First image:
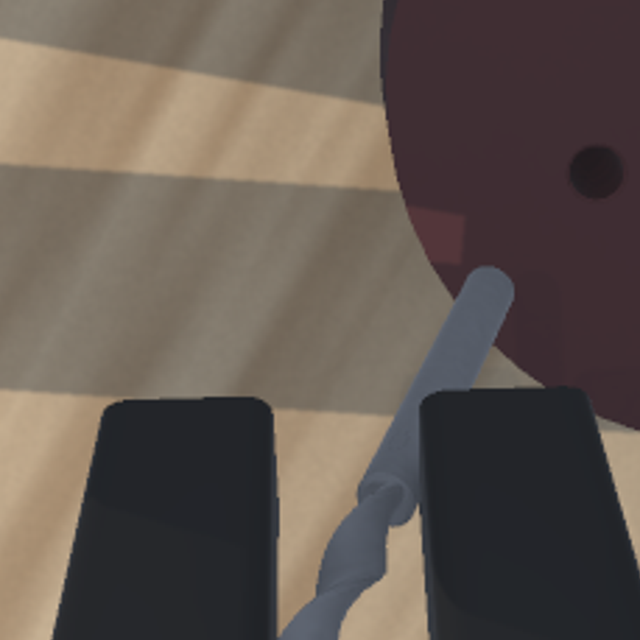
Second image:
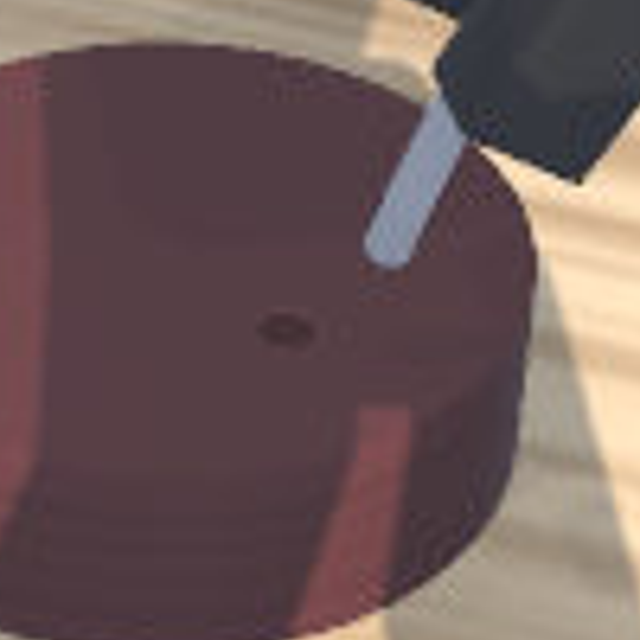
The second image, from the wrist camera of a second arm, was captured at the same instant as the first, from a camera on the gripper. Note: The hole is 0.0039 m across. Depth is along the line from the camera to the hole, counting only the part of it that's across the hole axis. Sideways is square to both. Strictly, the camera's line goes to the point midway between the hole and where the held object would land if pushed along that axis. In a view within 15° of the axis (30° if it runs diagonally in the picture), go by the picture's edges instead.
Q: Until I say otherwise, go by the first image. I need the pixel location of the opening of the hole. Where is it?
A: x=597, y=173

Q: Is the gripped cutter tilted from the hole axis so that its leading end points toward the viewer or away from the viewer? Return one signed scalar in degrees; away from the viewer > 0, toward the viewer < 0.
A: -1

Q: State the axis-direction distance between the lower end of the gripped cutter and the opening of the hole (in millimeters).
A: 12

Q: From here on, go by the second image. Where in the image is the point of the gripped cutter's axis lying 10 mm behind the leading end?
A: x=431, y=155

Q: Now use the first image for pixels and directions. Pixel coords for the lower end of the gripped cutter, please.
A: x=491, y=286

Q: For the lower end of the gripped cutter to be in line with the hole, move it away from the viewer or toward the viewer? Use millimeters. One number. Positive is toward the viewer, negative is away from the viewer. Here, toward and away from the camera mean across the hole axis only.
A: 0

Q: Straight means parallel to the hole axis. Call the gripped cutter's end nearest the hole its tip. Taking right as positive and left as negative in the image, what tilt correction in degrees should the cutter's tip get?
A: -21°

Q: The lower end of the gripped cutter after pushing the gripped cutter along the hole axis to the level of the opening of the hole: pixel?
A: x=475, y=231

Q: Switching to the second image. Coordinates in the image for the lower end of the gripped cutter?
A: x=385, y=249

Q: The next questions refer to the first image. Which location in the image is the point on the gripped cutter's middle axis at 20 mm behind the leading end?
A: x=405, y=461

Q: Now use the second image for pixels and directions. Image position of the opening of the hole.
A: x=287, y=327

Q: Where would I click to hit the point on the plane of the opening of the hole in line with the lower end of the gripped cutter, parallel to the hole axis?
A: x=370, y=398

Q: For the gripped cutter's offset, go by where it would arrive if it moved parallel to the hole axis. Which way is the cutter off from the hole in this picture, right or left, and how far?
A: Right, 6 mm

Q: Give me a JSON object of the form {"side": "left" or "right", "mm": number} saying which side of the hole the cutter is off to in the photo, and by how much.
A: {"side": "right", "mm": 6}

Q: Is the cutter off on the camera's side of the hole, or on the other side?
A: the camera's side

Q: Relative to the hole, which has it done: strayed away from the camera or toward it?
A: toward
